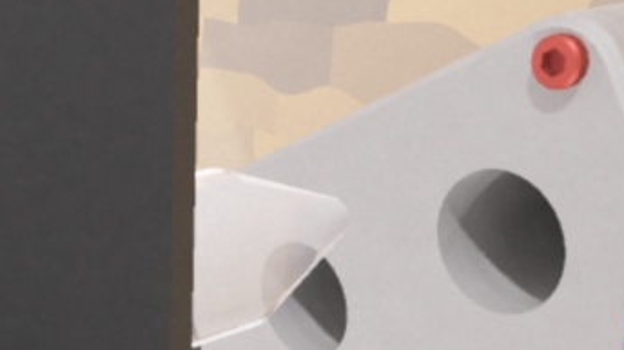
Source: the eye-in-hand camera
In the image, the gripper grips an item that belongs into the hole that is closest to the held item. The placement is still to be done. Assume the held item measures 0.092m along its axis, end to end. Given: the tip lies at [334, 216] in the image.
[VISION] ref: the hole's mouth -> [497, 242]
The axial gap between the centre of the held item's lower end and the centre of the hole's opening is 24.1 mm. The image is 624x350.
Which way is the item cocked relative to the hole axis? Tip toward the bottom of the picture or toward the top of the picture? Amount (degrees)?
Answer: up, 1.6°

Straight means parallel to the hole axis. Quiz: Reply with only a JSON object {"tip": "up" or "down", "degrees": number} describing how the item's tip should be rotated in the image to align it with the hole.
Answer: {"tip": "down", "degrees": 1.6}

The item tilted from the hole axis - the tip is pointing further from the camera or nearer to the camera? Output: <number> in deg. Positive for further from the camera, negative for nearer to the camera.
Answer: -0.9

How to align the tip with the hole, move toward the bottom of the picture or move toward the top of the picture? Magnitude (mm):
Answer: down, 8 mm

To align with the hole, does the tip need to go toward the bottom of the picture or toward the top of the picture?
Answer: down
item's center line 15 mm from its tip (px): [228, 248]
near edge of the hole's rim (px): [561, 226]
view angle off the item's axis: 47.6°
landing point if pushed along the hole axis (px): [483, 178]
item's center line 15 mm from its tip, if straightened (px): [228, 243]
